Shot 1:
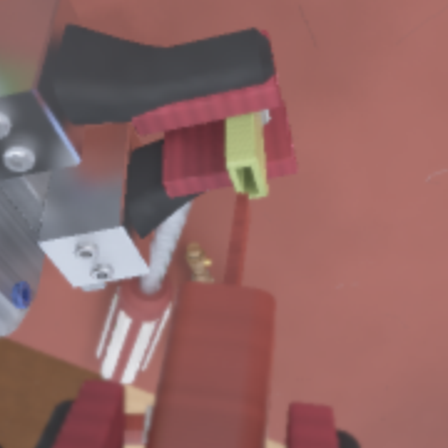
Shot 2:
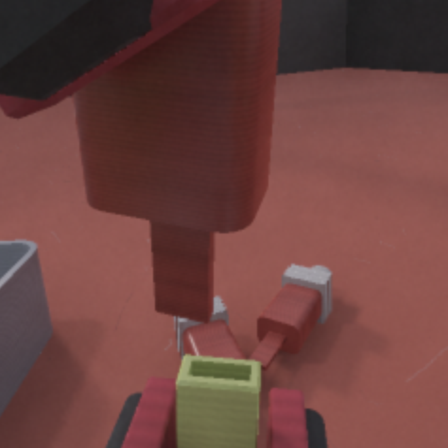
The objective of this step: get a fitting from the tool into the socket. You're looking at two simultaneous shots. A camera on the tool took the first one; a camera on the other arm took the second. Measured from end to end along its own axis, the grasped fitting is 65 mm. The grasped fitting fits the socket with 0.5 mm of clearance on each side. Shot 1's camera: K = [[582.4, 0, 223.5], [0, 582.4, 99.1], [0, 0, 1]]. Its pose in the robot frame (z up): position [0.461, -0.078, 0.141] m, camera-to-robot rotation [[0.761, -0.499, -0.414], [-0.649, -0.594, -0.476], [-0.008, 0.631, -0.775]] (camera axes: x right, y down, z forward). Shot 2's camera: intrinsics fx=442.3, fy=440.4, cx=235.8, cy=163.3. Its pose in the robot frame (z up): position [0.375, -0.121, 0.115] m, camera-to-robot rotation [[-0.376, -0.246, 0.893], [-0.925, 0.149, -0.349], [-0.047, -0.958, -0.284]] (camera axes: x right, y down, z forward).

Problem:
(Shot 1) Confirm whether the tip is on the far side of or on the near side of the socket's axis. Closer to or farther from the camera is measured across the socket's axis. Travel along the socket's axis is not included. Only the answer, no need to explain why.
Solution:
near side

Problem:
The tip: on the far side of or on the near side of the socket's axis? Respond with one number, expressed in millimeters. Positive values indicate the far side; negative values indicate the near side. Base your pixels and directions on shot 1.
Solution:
-4

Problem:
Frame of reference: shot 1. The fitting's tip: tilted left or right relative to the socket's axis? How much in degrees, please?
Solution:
right, 9 degrees

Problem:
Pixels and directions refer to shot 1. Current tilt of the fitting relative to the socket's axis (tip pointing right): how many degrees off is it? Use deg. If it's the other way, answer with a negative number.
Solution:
9

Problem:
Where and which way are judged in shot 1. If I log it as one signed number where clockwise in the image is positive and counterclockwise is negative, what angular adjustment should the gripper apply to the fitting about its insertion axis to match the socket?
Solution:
-10°

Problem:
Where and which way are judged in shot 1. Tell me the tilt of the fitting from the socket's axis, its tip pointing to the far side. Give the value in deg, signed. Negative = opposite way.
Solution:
-2
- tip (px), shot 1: x=243, y=204
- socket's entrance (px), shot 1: x=247, y=181
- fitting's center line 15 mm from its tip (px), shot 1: x=230, y=300
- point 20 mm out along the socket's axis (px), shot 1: x=253, y=295
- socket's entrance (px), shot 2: x=220, y=370
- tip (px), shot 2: x=184, y=313
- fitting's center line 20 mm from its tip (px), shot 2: x=180, y=162
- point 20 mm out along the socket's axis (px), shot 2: x=224, y=221
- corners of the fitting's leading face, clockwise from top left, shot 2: x=161, y=302, x=213, y=314, x=208, y=324, x=155, y=312
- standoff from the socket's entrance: 8 mm
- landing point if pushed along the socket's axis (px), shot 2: x=184, y=366
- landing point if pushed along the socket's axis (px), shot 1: x=242, y=164
